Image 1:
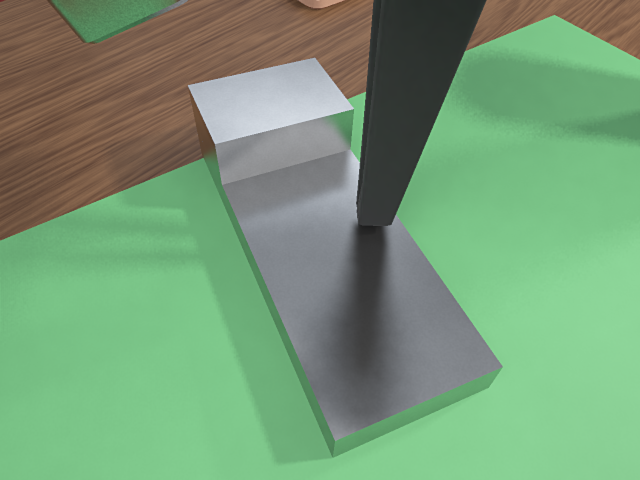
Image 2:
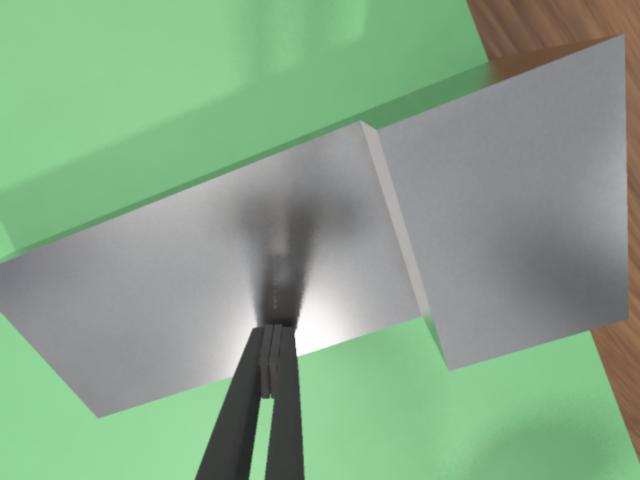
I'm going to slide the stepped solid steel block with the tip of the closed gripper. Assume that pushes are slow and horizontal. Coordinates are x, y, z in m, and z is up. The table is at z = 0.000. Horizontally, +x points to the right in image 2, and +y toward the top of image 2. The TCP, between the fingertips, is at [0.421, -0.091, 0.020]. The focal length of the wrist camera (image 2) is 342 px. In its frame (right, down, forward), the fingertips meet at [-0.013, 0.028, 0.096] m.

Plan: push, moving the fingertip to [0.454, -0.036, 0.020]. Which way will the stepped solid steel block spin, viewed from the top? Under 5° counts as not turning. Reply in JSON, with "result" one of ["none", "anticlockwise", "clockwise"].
{"result": "none"}

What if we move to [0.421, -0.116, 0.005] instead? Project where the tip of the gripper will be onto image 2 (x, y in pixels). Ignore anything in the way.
[283, 369]

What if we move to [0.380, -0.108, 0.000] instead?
[165, 343]

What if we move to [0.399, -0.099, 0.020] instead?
[198, 364]
